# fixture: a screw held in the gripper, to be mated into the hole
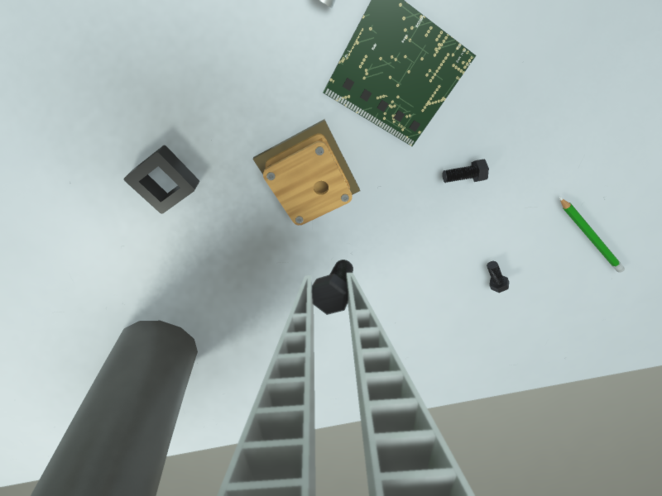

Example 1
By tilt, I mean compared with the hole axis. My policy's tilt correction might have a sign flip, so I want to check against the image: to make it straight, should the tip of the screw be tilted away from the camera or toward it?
The tip should be tilted toward the camera.

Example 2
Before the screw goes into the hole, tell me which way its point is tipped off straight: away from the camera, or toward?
Away

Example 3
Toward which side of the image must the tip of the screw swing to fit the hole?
Left

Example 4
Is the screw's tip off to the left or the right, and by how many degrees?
The right, 18°

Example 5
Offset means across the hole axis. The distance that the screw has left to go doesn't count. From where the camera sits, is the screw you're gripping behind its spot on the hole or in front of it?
Behind

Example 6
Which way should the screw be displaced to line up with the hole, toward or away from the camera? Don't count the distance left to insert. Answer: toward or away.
toward

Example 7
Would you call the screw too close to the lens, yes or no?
No

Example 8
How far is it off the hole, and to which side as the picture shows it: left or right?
8 mm to the right

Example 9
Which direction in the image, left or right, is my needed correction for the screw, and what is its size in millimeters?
Left, 8 mm

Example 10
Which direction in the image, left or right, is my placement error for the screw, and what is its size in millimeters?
Right, 8 mm
